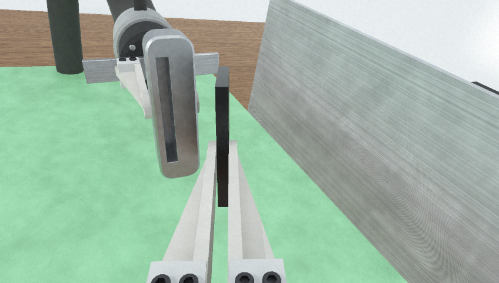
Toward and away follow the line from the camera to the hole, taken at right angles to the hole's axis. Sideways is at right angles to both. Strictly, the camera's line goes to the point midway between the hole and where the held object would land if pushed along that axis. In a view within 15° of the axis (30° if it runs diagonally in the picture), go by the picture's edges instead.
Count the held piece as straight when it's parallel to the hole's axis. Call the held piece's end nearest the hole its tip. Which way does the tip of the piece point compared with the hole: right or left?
Right
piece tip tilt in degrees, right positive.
15
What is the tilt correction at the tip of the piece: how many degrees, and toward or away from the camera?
11° toward the camera
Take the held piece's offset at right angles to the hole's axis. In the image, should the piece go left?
Yes
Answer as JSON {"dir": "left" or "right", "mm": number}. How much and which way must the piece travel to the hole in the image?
{"dir": "left", "mm": 28.6}
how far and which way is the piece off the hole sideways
28.6 mm right
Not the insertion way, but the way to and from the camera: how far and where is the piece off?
19.1 mm too far from the camera
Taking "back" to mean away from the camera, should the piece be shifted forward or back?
forward
